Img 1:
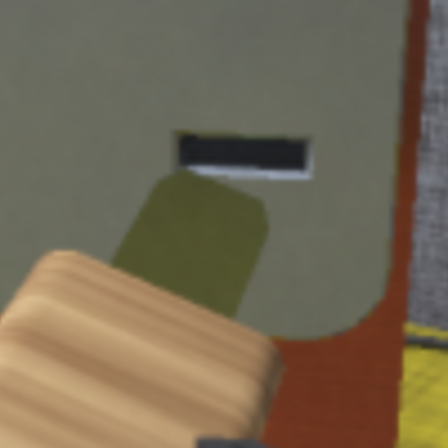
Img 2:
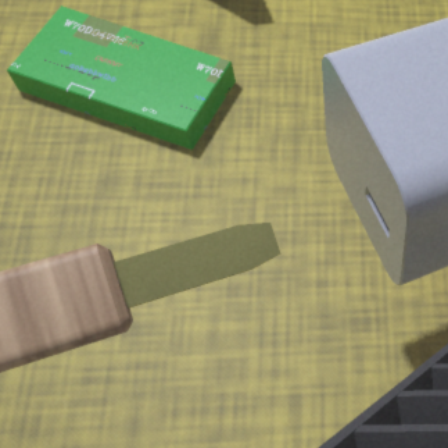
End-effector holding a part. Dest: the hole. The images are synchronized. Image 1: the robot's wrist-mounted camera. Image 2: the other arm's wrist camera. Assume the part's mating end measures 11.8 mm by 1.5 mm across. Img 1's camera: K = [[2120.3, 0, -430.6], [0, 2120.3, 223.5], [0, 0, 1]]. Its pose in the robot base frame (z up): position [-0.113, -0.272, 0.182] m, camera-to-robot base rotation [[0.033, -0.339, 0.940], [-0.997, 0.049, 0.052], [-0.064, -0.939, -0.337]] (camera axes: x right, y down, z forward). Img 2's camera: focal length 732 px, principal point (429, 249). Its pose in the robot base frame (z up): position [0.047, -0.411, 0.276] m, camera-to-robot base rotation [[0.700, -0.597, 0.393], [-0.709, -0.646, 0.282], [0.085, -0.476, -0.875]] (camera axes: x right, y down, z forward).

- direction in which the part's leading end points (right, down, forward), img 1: [0.42, -0.33, 0.85]
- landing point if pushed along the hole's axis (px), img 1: (244, 105)
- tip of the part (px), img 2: (275, 237)
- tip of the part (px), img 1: (222, 187)
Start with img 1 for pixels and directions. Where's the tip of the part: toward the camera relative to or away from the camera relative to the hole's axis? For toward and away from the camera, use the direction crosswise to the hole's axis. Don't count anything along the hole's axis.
toward
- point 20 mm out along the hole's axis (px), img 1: (226, 212)
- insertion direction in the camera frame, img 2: [0.89, -0.35, 0.28]
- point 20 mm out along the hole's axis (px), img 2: (309, 237)
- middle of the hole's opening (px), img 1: (242, 155)
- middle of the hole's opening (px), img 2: (377, 211)
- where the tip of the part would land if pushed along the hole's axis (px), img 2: (377, 200)
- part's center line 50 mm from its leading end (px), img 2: (74, 299)
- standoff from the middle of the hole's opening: 28.9 mm
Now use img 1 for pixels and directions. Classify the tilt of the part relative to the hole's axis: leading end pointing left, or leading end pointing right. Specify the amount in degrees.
right, 4 deg
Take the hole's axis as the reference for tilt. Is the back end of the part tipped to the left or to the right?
left
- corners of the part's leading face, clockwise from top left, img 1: (184, 167), (263, 201), (260, 207), (181, 173)
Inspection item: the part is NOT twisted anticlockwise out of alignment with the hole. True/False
True
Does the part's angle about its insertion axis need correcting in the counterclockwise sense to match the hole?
Yes.
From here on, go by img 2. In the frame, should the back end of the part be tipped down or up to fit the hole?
down
